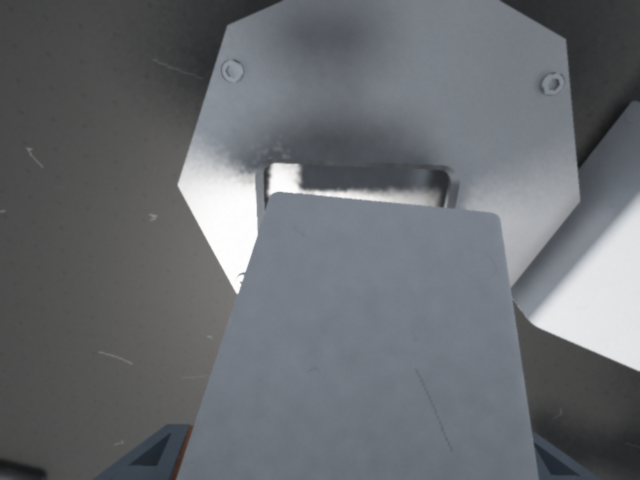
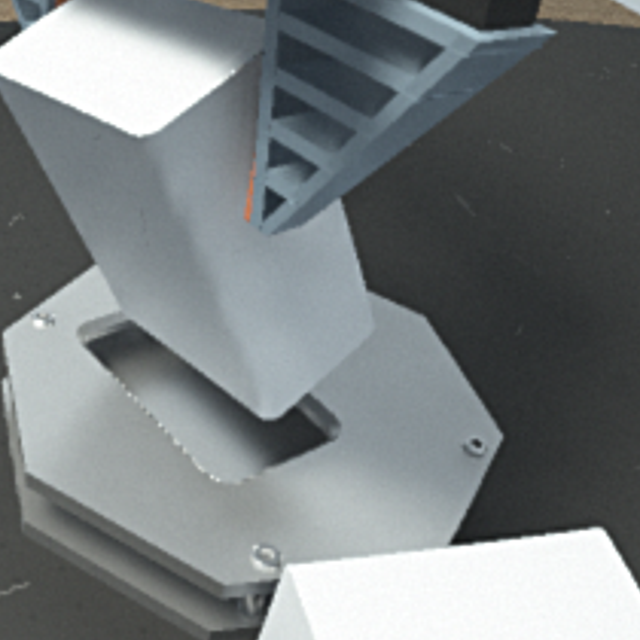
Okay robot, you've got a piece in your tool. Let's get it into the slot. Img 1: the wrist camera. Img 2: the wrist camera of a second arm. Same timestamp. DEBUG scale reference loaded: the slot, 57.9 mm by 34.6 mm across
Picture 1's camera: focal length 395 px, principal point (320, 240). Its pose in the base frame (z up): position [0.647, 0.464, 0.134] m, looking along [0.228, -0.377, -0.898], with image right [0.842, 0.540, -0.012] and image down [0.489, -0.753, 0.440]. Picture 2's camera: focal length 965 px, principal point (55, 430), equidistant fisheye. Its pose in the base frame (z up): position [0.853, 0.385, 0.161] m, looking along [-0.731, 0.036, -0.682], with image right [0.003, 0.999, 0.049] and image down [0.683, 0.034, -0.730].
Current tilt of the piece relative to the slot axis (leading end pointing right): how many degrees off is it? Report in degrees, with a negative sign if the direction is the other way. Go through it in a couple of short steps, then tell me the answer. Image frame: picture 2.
Leading end at (241, 316)
50 mm back along its center line: (164, 137)
If it were straight, that would be at (282, 107)
The difference has a component of 109.1 px left
At about 5.32 px/mm, that's 109.1 / 5.32 = 20.5 mm
Its rear end leans asin(20.5 / 50) = 24° that way, so its leading end points right
Final answer: 24
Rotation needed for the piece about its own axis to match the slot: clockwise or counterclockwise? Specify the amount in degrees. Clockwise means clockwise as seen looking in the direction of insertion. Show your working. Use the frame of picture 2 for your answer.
Across its leading end, its midline runs from (187, 362) to (292, 272)
Matched to the slot, that would run from (186, 361) to (293, 272)
So it's rolled about 1° counterclockwise
Final answer: Clockwise, 1°
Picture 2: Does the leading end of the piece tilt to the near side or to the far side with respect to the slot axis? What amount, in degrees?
Far side, 14°
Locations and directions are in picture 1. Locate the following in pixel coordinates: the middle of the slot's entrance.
(354, 221)
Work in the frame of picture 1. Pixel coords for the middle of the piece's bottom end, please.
(376, 241)
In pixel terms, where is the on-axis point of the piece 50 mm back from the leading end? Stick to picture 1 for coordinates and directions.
(356, 446)
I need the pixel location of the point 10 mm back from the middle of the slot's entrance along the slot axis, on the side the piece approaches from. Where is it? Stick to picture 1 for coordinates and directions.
(356, 235)
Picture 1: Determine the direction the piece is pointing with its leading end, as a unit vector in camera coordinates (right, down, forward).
[0.16, -0.79, 0.60]
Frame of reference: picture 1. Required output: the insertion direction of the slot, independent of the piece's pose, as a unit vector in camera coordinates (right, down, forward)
[0.01, -0.44, 0.90]
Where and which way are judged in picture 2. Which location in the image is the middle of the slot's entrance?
(205, 377)
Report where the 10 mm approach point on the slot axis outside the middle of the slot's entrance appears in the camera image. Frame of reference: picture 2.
(212, 343)
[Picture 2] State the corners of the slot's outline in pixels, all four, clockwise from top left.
(77, 330), (190, 294), (341, 429), (223, 482)
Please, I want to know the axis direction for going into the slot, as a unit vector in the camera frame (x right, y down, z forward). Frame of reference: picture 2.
[-0.05, 0.73, 0.68]
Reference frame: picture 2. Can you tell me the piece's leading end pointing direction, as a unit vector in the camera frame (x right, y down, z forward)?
[0.41, 0.58, 0.70]
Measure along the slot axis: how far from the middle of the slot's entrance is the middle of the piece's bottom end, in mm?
19.8 mm
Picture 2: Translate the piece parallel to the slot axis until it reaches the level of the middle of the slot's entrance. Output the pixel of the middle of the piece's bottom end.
(226, 384)
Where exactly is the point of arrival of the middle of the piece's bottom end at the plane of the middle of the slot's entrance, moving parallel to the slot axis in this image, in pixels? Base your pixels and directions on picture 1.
(368, 213)
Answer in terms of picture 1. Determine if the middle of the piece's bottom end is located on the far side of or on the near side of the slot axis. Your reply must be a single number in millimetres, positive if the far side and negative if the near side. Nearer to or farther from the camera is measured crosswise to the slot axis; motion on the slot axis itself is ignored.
-1.7
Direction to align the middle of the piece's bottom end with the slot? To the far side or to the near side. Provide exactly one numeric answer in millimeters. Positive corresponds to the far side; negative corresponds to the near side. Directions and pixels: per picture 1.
1.7
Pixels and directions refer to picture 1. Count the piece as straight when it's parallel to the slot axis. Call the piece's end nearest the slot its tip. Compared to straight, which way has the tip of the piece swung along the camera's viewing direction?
Toward the camera
